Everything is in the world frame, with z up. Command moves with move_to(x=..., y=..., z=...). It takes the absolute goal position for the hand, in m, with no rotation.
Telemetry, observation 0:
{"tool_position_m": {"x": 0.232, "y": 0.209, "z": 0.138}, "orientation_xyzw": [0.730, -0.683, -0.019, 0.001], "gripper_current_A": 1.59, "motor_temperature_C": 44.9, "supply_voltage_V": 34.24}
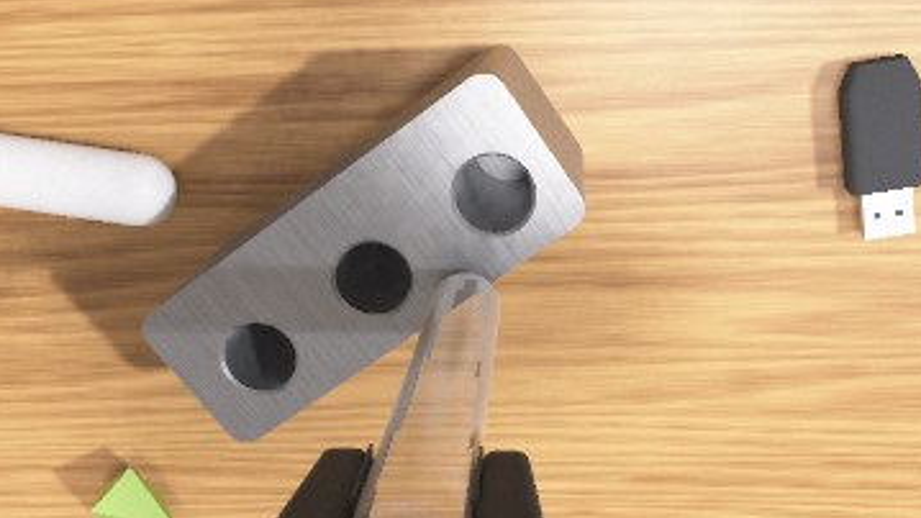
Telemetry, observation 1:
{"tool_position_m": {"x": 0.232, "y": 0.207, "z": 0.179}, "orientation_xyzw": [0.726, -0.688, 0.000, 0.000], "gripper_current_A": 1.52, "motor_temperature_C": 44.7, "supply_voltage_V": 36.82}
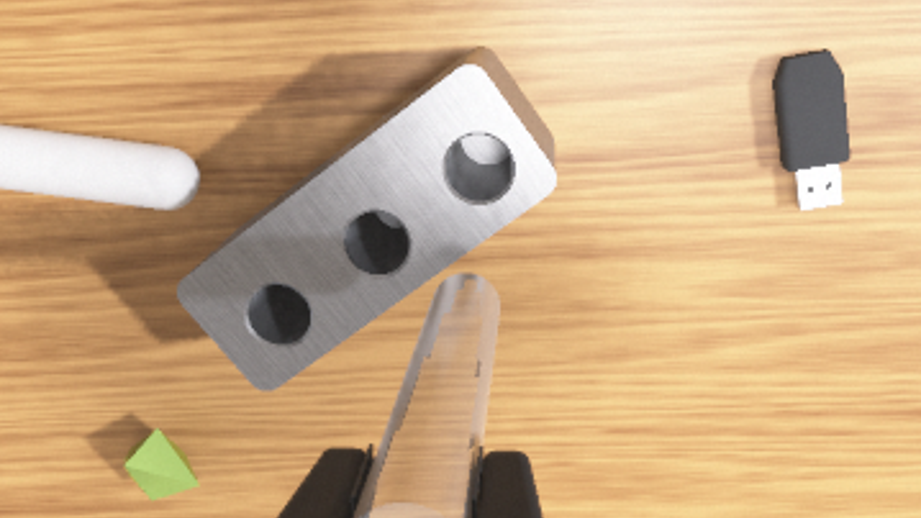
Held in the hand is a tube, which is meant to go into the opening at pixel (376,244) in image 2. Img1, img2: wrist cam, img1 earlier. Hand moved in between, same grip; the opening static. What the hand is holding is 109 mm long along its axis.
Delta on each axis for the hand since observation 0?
{"x": 0.000, "y": -0.002, "z": 0.041}
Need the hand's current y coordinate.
0.207
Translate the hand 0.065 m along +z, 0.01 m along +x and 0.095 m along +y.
move_to(x=0.242, y=0.302, z=0.244)
